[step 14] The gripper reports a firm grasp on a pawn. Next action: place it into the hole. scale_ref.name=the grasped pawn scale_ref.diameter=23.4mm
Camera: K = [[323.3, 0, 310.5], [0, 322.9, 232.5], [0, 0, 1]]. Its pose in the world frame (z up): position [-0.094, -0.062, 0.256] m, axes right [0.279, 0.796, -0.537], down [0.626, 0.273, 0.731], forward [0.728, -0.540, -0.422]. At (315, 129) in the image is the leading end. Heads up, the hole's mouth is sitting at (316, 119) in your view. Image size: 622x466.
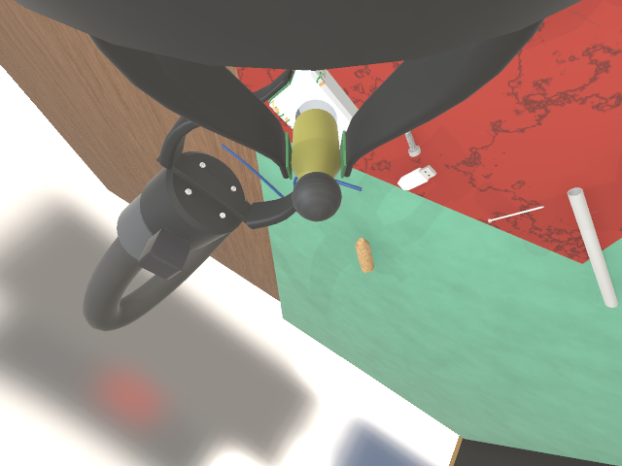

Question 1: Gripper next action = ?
Tilt the pawn's rear end 4.0 degrees left, pivoting on its leading end. Shift the pawn 8.2 mm away from the camera. Then slide it straight in.

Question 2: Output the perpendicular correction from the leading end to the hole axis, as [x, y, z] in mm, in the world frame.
[7.6, -2.6, 1.8]

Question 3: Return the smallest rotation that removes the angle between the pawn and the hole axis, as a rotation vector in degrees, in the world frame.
[4, -1, 1]

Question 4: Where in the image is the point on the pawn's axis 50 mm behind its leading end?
(316, 191)

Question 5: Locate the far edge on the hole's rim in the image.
(314, 138)

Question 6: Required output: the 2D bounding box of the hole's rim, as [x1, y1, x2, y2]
[295, 99, 337, 138]

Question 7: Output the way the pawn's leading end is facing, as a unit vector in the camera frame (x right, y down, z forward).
[0.00, -0.75, 0.66]

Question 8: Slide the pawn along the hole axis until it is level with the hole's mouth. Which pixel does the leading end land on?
(317, 106)
